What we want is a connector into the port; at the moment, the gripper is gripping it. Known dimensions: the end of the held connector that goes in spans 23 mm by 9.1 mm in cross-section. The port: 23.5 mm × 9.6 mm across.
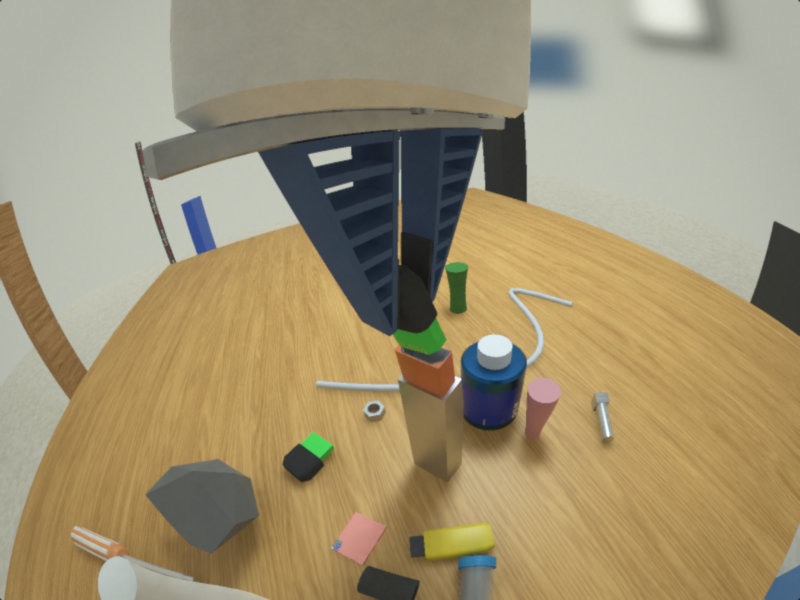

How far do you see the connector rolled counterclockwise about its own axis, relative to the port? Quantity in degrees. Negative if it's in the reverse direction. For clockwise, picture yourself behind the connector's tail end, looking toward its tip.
0

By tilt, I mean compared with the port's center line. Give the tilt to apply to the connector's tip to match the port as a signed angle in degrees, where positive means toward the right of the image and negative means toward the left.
-13°

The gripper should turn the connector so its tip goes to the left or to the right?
So the tip goes to the left.

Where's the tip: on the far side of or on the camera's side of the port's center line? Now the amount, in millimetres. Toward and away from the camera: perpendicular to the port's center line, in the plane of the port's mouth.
camera's side, 7.1 mm
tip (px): (419, 342)
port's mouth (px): (422, 350)
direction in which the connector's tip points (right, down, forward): [0.41, 0.73, 0.55]
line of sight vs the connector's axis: 48°
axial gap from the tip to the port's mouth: 12.1 mm
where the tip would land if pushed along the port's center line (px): (424, 361)
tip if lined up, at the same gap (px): (418, 331)
